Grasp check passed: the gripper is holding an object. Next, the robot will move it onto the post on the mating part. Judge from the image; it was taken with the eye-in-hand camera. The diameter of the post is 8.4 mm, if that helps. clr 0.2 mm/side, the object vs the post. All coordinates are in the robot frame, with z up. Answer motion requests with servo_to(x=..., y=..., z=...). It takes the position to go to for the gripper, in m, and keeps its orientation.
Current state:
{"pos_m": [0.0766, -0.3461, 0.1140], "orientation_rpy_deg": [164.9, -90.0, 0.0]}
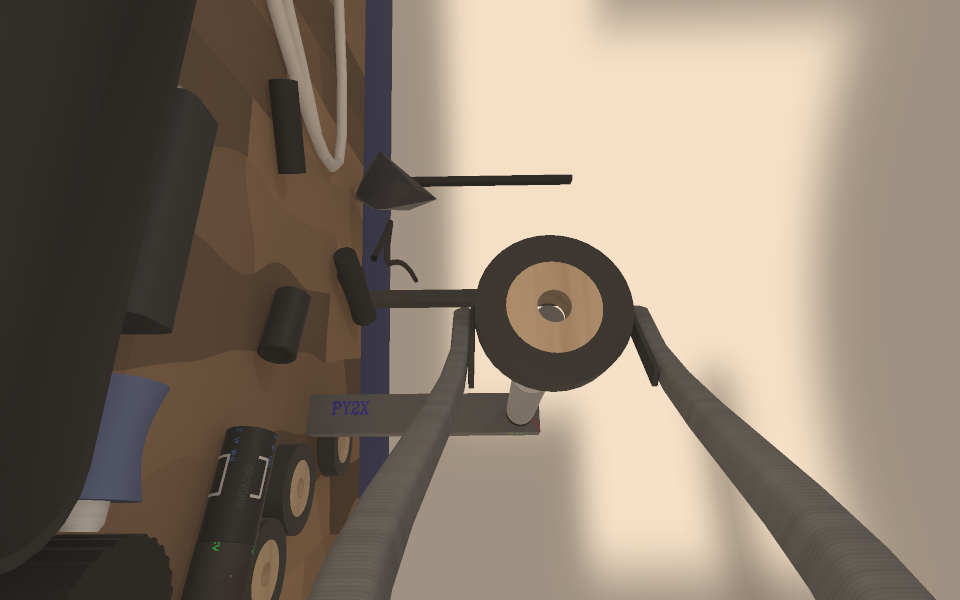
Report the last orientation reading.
[164.9, -90.0, 0.0]
